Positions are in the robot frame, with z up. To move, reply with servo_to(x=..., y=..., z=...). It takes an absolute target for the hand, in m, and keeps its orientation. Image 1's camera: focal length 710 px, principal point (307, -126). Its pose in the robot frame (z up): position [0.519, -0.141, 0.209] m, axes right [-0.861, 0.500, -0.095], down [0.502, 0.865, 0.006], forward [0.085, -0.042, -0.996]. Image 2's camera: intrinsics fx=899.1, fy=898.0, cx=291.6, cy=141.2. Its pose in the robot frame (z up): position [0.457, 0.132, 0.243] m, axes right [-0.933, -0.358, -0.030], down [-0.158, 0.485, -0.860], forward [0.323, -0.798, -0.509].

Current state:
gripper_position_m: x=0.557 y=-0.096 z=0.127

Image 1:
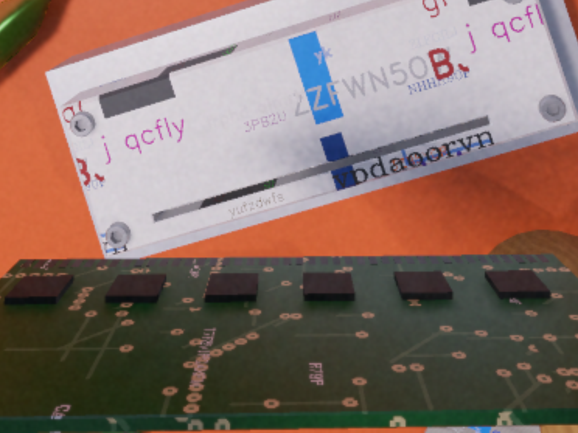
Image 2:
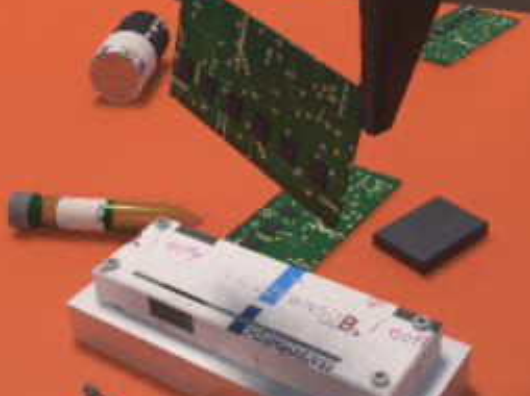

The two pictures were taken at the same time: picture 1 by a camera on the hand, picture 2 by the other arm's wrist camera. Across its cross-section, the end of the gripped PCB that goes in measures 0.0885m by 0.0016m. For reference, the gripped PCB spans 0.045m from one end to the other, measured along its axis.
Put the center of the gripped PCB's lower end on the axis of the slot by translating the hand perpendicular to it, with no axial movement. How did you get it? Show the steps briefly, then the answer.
Now at x=0.557 y=-0.096 z=0.127
Move by x=0.005 y=0.009 z=0.000
x: 0.557 + 0.005 = 0.562
y: -0.096 + 0.009 = -0.087
z: 0.127 + 0.000 = 0.127
Answer: servo_to(x=0.562, y=-0.087, z=0.127)
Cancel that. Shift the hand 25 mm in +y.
servo_to(x=0.557, y=-0.071, z=0.127)
